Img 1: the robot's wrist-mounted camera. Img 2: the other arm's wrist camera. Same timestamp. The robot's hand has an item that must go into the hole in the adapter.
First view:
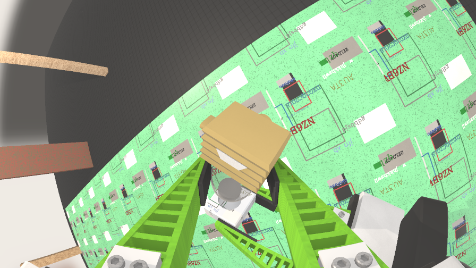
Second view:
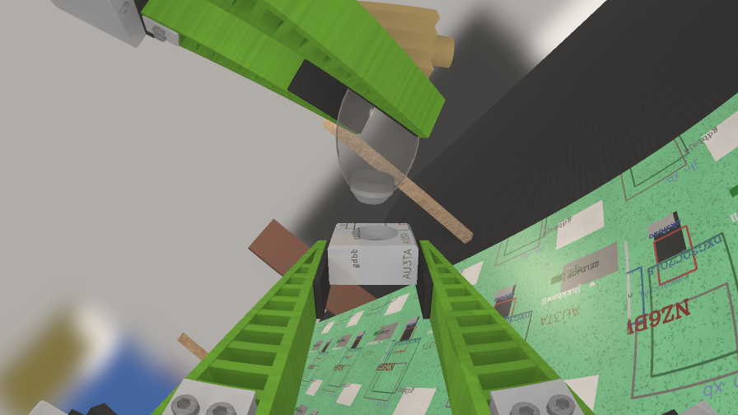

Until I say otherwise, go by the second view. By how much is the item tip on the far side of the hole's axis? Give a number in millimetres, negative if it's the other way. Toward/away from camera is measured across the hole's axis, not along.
-1
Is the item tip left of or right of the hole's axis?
left
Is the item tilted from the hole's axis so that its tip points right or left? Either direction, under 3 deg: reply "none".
left
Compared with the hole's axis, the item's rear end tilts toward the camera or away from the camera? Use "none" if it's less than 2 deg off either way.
toward
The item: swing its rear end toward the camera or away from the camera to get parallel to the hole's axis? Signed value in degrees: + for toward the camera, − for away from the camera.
-9.8
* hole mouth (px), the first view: (229, 199)
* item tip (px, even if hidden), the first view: (228, 193)
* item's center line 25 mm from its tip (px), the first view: (233, 177)
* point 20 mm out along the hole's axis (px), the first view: (228, 187)
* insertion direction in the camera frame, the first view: [0.00, 0.69, 0.72]
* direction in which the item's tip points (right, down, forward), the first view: [-0.20, 0.68, 0.71]
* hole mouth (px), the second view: (375, 232)
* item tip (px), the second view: (370, 198)
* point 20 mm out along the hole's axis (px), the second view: (375, 184)
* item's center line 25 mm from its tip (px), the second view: (377, 137)
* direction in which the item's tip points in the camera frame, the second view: [-0.10, 0.91, 0.39]
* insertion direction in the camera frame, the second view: [0.00, 0.97, 0.23]
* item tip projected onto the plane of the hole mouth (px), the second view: (370, 232)
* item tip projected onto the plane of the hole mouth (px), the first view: (229, 201)
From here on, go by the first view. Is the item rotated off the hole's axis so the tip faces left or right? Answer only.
left
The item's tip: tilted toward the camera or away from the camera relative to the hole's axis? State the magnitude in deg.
away, 1.5 deg
